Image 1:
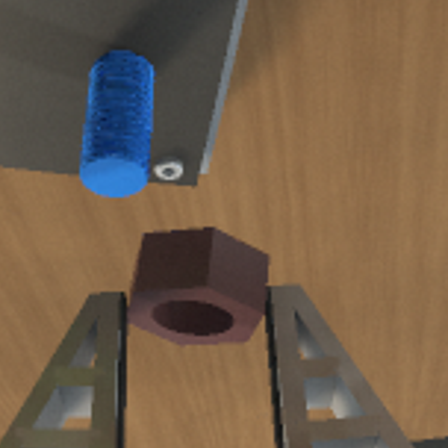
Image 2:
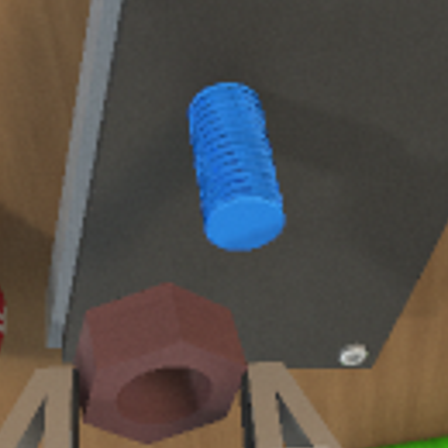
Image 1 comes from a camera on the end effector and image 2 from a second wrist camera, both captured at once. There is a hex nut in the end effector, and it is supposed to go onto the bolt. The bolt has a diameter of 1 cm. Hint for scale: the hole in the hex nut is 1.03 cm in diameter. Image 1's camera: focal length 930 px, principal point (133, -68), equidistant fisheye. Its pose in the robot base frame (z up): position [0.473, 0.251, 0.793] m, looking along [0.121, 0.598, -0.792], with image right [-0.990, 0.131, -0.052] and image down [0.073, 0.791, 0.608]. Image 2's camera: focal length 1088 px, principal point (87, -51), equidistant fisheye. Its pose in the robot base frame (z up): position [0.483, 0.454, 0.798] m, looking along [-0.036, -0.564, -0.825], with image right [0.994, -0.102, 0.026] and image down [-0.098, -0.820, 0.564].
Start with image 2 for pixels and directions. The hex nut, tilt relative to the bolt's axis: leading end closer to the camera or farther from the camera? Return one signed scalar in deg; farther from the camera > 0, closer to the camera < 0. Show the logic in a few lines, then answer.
If it were straight, the hex nut would be seen about 55° from end-on
It's seen about 52° from end-on
Its rear end leans 55 - 52 = 3° closer to the camera, so its leading end points farther from the camera
So: +3
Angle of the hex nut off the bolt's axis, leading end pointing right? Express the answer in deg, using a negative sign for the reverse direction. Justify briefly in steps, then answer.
Leading end at (150, 335)
10 mm back along its center line: (166, 407)
If it were straight, that would be at (156, 411)
The difference has a component of 10.6 px right
At about 9.62 px/mm, that's 10.6 / 9.62 = 1.1 mm
Its rear end leans asin(1.1 / 10) = 6° that way, so its leading end points left
So: -6
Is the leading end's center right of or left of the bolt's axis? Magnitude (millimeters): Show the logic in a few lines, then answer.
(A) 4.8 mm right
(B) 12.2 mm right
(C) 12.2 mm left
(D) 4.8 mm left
Leading end at (150, 335), bolt at (245, 226)
Gap along the axis ≈ 14.3 mm
Pushed straight on, it lands at (142, 238)
Its miss has a component of 103.0 px left
Scale that way ≈ 8.42 px/mm
Offset = 103.0 / 8.42 = 12.2 mm
So: C
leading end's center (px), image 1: (200, 259)
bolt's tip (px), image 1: (113, 178)
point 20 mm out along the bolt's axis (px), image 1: (103, 301)
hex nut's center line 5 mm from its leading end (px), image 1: (196, 293)
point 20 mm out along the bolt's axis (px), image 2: (268, 364)
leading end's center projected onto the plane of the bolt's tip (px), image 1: (201, 173)
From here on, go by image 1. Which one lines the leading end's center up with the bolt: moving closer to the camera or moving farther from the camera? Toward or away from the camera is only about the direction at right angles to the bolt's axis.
farther
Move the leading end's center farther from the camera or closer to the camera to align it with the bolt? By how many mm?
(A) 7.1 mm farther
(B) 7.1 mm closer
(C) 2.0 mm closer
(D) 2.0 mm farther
D
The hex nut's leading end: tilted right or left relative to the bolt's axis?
right
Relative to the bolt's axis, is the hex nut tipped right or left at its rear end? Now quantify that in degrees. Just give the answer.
left, 6°
